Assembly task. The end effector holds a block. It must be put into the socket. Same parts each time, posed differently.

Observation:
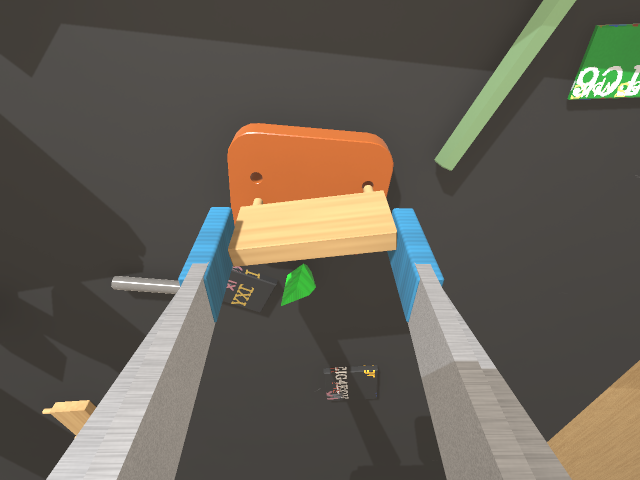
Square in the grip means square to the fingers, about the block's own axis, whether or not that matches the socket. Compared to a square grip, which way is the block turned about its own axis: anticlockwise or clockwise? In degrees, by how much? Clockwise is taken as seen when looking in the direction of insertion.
8° anticlockwise

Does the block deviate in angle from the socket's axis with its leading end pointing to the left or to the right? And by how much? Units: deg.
0°

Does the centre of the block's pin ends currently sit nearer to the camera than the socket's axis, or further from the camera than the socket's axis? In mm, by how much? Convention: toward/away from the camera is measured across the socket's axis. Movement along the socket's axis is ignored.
5 mm further

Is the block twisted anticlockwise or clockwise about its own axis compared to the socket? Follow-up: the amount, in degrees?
12° anticlockwise

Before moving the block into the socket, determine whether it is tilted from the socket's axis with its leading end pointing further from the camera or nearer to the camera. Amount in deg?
0°

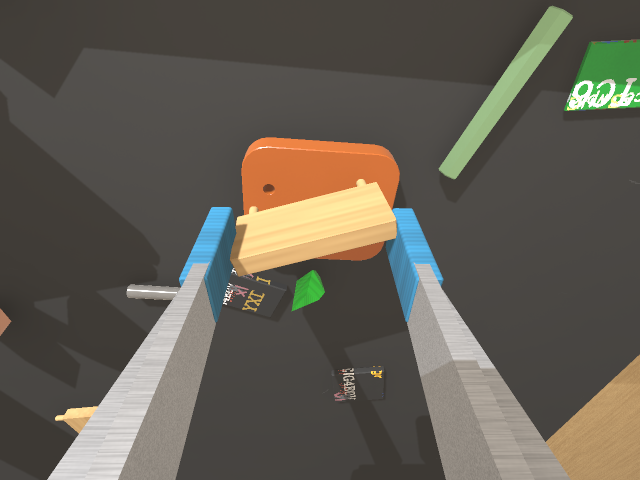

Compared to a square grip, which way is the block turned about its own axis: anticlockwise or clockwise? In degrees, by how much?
14° anticlockwise

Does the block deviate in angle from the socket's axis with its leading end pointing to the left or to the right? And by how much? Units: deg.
4° left

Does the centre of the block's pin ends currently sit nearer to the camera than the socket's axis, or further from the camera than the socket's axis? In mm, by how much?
1 mm nearer

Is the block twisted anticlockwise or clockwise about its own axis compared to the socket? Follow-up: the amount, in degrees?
18° anticlockwise

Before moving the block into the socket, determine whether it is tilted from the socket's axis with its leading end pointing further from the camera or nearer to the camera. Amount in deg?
1° further

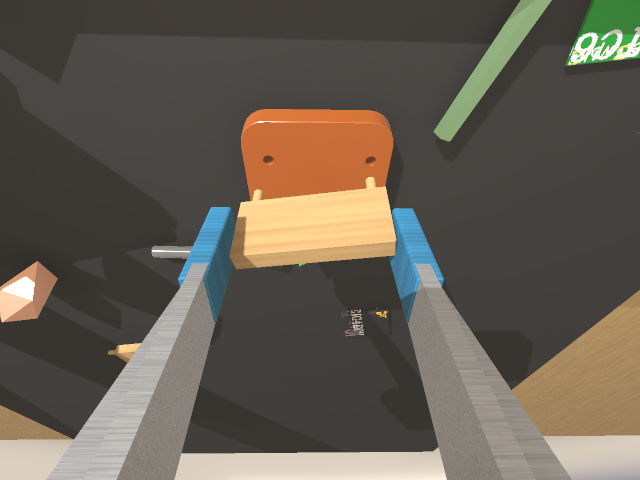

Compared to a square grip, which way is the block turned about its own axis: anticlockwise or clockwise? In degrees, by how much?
9° anticlockwise

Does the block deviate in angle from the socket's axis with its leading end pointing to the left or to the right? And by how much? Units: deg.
1° right

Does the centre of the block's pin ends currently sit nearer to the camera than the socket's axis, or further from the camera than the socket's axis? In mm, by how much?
1 mm nearer

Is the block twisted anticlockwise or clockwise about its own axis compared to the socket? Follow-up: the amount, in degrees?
9° anticlockwise

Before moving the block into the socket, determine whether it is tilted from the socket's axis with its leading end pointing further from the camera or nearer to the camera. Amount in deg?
0°

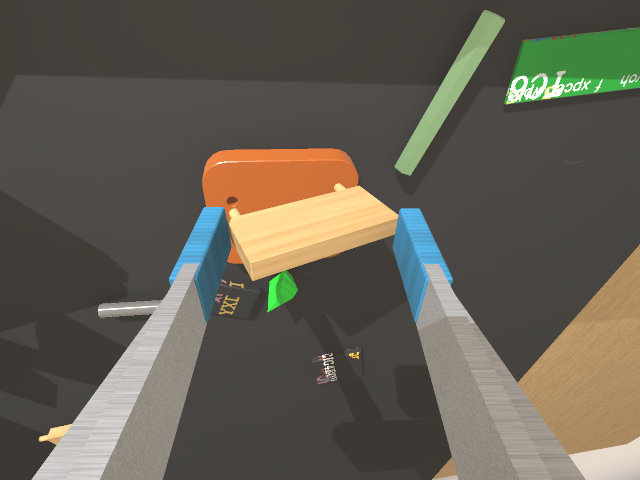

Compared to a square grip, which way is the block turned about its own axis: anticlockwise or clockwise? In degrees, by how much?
1° anticlockwise

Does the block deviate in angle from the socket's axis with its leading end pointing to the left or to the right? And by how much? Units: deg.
18° left

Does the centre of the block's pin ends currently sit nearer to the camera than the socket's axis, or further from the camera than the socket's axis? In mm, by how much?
6 mm nearer

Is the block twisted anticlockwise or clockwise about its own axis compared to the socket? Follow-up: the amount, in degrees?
2° anticlockwise

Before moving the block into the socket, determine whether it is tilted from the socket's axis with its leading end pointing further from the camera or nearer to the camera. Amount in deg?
3° further

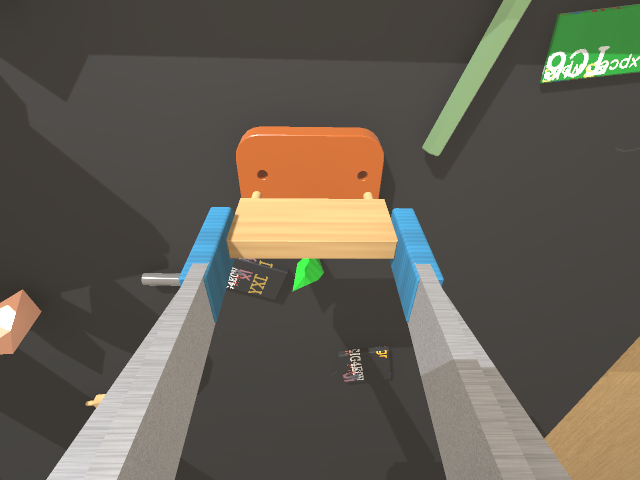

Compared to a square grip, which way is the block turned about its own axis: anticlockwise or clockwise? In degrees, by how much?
0°

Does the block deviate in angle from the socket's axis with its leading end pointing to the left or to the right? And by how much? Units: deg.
0°

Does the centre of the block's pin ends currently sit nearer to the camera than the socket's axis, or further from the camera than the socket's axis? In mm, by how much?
0 mm

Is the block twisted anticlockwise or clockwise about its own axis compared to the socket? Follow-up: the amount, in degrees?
0°

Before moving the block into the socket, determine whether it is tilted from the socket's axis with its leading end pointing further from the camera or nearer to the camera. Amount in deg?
0°

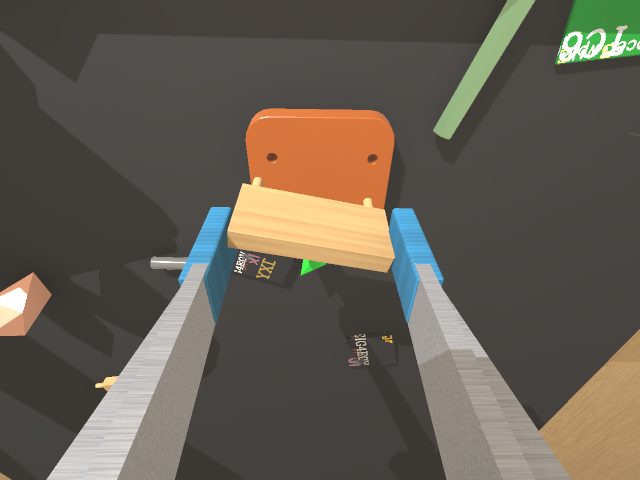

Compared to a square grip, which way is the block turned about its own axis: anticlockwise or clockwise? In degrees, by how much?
11° clockwise

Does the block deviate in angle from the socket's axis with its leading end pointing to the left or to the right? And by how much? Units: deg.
1° right

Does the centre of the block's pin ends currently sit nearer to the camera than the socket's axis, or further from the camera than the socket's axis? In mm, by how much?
4 mm further

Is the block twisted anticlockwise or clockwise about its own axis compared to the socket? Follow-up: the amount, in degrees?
11° clockwise

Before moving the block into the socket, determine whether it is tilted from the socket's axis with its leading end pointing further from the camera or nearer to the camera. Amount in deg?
3° nearer

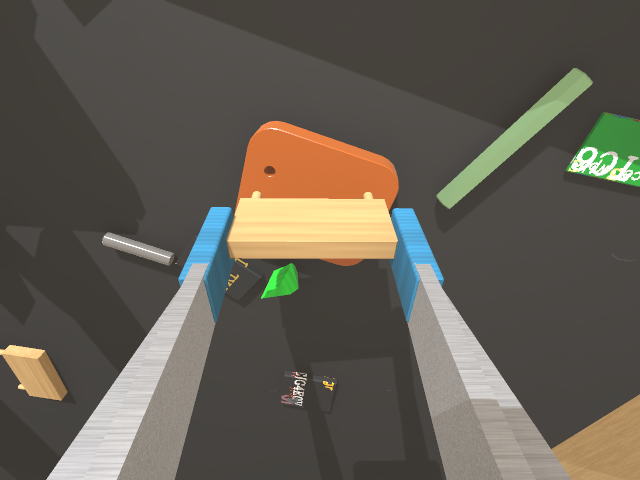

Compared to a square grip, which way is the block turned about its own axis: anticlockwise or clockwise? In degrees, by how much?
0°

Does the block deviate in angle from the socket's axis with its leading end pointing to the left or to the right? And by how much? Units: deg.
7° left

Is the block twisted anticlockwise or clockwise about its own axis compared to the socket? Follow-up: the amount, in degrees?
16° anticlockwise

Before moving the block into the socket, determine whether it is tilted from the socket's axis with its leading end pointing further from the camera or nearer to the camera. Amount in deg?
1° nearer

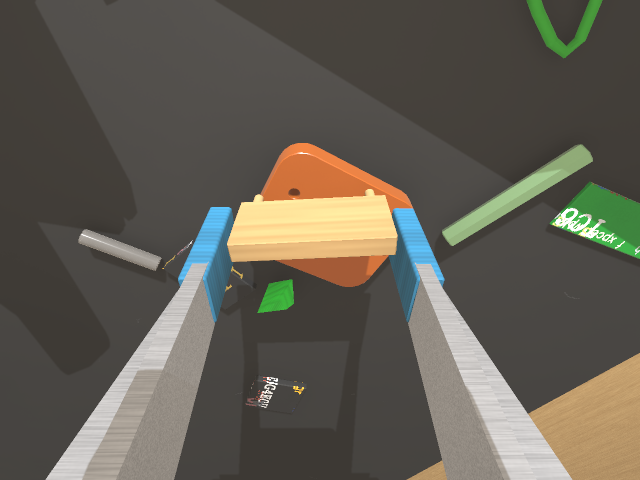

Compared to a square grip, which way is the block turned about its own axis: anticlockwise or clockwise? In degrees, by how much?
4° anticlockwise

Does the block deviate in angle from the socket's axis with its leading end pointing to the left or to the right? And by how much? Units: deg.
1° right

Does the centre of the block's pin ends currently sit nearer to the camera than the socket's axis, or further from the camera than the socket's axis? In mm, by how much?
12 mm nearer

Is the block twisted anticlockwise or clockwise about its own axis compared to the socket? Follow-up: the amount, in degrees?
32° anticlockwise

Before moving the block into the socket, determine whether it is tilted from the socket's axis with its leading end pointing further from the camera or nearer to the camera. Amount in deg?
0°
